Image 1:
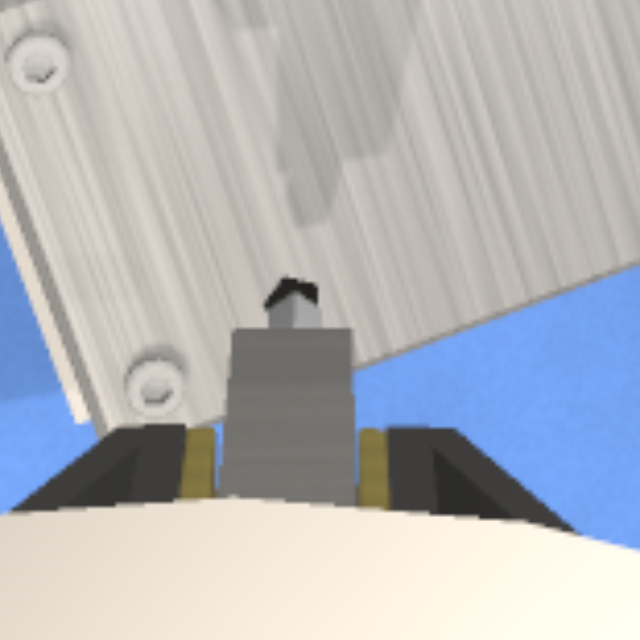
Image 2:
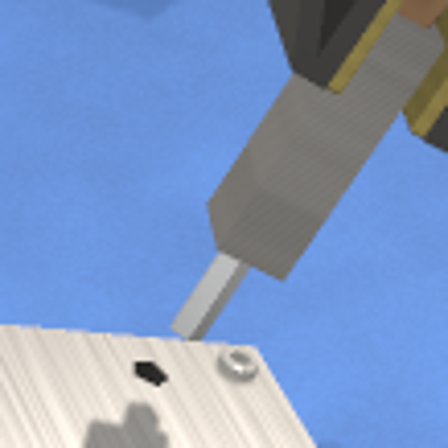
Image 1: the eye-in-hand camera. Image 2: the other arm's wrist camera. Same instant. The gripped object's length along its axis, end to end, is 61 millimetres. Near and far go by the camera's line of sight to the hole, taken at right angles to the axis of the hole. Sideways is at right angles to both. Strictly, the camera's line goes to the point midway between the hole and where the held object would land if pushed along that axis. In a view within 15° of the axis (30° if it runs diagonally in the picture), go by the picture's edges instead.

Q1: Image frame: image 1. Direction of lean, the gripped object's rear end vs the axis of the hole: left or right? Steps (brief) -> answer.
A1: Tip at (295, 315)
20 mm back along its center line: (290, 454)
If it were straight, that would be at (345, 438)
The difference has a component of 56.5 px left
At about 15.7 px/mm, that's 56.5 / 15.7 = 3.6 mm
Its rear end leans asin(3.6 / 20) = 10° that way, so its tip points right
So: left

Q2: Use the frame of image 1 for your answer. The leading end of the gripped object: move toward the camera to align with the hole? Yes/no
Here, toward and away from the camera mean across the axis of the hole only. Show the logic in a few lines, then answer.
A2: Image 1: tip at (295, 315), hole at (292, 303)
Image 2: tip at (184, 331), hole at (149, 372)
Let g be the gap along the axis, d the offset away from image 1's camera, and s the offset to the right in image 1
s ≈ -0.2 mm
In image 1 it looks 0.9 mm out along the axis: 0.41 g + 0.91 d = 0.9
In image 2 it looks 5.5 mm out along the axis: 0.85 g + 0.41 d - 0.32 s = 5.5
Solving: g = 7.6 mm, d = -2.4 mm
So: no

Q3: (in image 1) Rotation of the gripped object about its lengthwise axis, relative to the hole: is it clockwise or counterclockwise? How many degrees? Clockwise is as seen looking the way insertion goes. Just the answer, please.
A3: clockwise, 18°
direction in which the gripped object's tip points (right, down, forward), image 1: [0.02, -0.24, 0.97]
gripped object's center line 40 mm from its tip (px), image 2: (393, 21)
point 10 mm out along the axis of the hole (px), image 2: (182, 298)
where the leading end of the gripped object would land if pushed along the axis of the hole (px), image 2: (159, 386)
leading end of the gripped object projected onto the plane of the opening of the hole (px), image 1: (279, 277)
